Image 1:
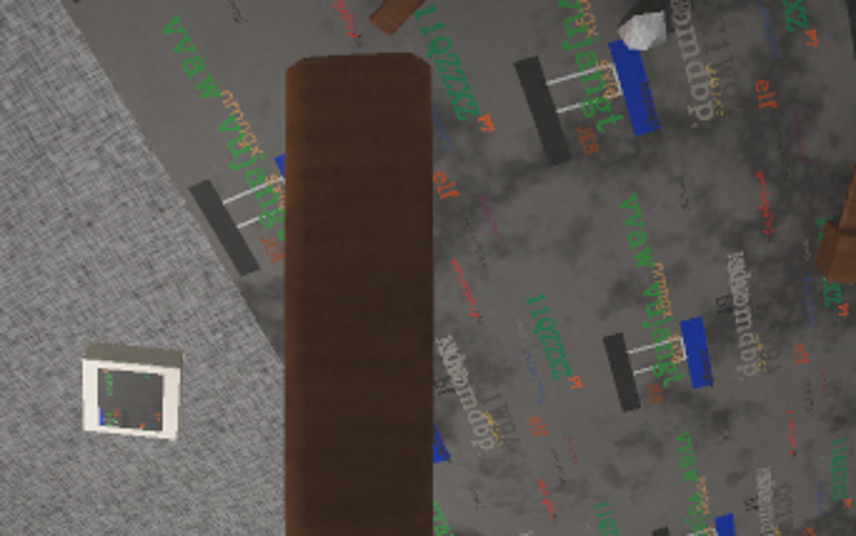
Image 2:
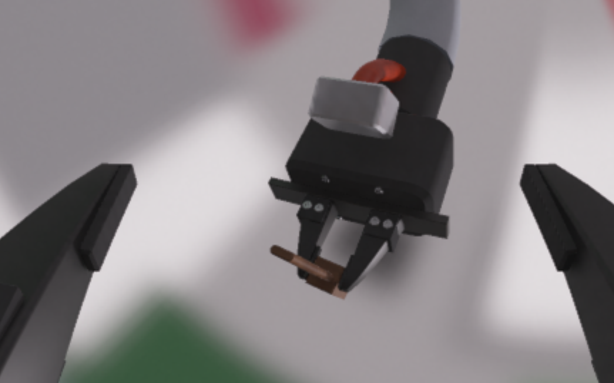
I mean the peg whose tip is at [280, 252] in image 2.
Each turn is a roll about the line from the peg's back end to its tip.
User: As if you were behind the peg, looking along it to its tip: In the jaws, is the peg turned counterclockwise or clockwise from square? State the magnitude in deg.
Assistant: counterclockwise, 7 degrees
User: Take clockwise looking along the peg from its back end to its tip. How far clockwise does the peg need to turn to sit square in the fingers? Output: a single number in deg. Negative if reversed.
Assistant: +7
